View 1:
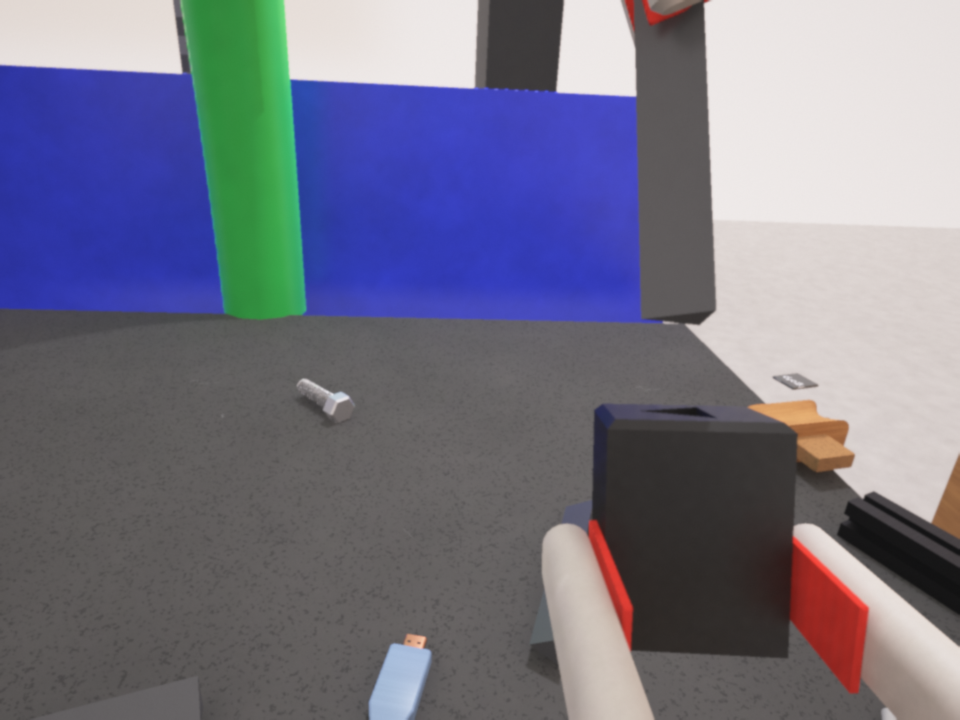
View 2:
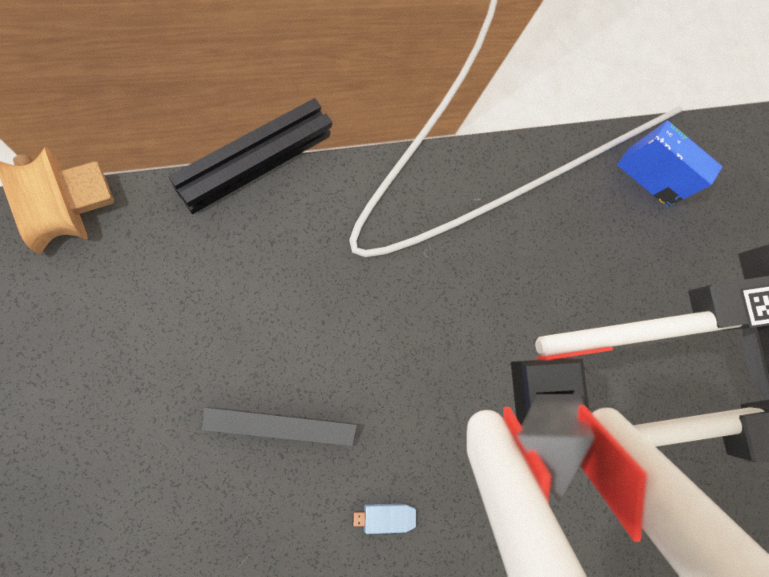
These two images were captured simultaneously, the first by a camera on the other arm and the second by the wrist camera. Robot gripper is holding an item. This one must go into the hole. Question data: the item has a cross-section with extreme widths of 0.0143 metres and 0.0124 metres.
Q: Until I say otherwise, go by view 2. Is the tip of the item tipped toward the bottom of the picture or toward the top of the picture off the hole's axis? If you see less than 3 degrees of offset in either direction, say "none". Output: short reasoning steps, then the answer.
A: Tip at [559, 406]
50 mm back along its center line: [557, 428]
If it were straight, that would be at [599, 424]
The difference has a component of 5.4 px toward the bottom of the picture
At about 3.99 px/mm, that's 5.4 / 3.99 = 1.4 mm
Its back end leans asin(1.4 / 50) = 2° that way, so its tip points toward the top of the picture
=> none
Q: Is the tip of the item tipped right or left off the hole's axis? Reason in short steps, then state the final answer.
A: Tip at [559, 406]
50 mm back along its center line: [557, 428]
If it were straight, that would be at [599, 424]
The difference has a component of 40.5 px left
At about 4.04 px/mm, that's 40.5 / 4.04 = 10.0 mm
Its back end leans asin(10.0 / 50) = 12° that way, so its tip points right
=> Right
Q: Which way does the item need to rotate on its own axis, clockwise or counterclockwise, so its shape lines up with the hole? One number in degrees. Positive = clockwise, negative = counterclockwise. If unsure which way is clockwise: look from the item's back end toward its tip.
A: -3
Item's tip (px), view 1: [685, 318]
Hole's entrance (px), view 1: [683, 411]
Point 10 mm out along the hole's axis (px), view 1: [685, 359]
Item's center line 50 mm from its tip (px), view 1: [677, 75]
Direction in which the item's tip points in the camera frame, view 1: [-0.01, 0.99, -0.14]
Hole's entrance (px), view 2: [556, 402]
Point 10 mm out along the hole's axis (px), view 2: [561, 405]
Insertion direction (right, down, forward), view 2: [0.13, 0.13, 0.98]
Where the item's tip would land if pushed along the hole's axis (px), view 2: [549, 402]
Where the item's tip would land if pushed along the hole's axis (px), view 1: [682, 410]
